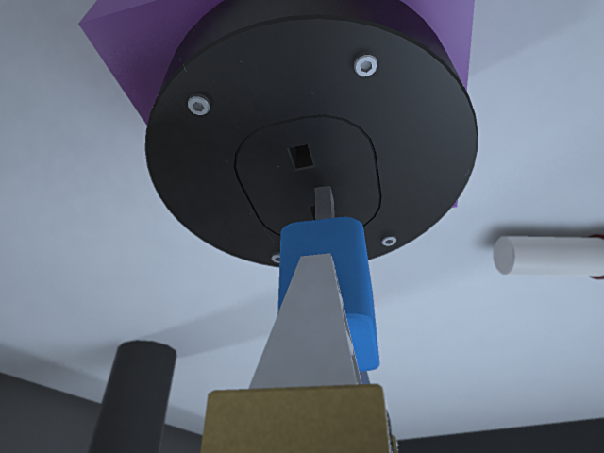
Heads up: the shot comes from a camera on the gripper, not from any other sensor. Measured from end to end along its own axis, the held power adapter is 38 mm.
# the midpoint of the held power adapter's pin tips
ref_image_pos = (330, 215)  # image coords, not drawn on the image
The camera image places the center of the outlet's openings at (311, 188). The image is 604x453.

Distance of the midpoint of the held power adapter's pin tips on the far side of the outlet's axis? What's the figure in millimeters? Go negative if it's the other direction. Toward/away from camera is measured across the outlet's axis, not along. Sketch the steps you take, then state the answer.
Leading end at (330, 215), outlet at (311, 188)
Gap along the axis ≈ 2.1 mm
Pushed straight in, it lands at (330, 210)
Its miss has a component of 23.3 px farther from the camera
Scale that way ≈ 2.45 px/mm
Offset = 23.3 / 2.45 = 9.5 mm
Final answer: 9.5
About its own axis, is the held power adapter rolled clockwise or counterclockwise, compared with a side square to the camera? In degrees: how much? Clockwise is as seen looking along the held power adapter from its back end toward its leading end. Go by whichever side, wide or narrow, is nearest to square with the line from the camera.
7° counterclockwise
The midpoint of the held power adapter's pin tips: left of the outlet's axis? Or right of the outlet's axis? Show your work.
Leading end at (330, 215), outlet at (311, 188)
Gap along the axis ≈ 2.1 mm
Pushed straight in, it lands at (330, 210)
Its miss has a component of 17.3 px right
Scale that way ≈ 3.57 px/mm
Offset = 17.3 / 3.57 = 4.8 mm
Final answer: Right
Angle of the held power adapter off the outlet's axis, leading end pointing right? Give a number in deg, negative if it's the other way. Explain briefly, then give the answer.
Leading end at (330, 215)
10 mm back along its center line: (331, 246)
If it were straight, that would be at (332, 243)
The difference has a component of 1.0 px left
At about 3.7 px/mm, that's 1.0 / 3.7 = 0.3 mm
Its back end leans asin(0.3 / 10) = 2° that way, so its leading end points right
Final answer: 2
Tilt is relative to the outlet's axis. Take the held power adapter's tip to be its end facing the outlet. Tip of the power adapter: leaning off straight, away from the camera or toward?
Toward
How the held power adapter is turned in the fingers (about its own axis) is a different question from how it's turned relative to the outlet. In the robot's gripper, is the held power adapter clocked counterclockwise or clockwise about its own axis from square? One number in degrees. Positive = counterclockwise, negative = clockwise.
-1
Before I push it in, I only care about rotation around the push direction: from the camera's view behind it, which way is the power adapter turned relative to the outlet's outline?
Clockwise
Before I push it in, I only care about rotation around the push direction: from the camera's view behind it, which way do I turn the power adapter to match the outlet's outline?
Counterclockwise
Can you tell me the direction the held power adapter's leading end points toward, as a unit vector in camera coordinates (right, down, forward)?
[0.00, -0.84, 0.54]
